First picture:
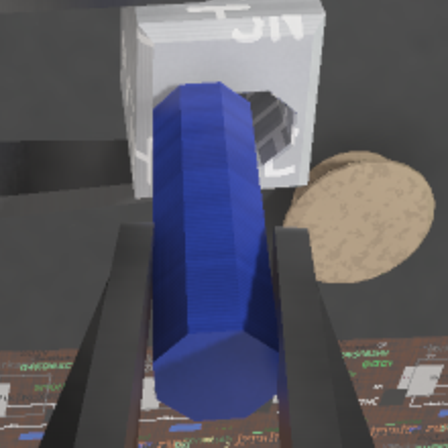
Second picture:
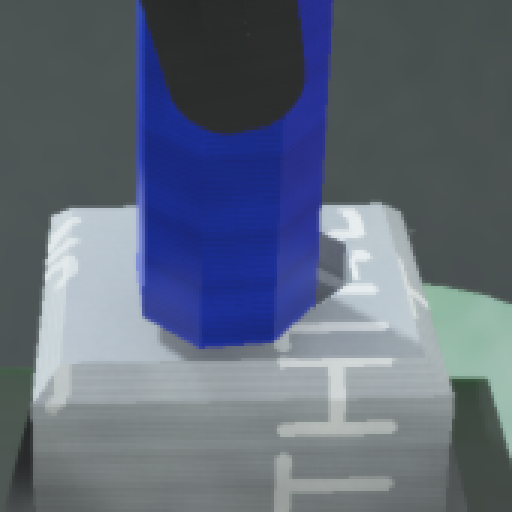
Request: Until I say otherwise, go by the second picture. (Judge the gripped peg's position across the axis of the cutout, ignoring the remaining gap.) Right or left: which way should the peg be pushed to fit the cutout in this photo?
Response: It should be pushed to the right.
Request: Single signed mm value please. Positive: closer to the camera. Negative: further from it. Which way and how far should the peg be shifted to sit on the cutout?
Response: -8.3
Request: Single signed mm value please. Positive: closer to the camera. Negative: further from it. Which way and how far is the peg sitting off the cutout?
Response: 8.3
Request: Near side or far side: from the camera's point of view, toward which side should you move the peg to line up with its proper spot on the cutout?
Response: Far side
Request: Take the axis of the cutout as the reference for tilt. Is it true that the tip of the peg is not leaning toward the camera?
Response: Yes
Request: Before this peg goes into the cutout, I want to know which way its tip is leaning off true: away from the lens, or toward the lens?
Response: Away from the lens
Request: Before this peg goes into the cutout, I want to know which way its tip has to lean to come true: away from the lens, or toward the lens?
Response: Toward the lens
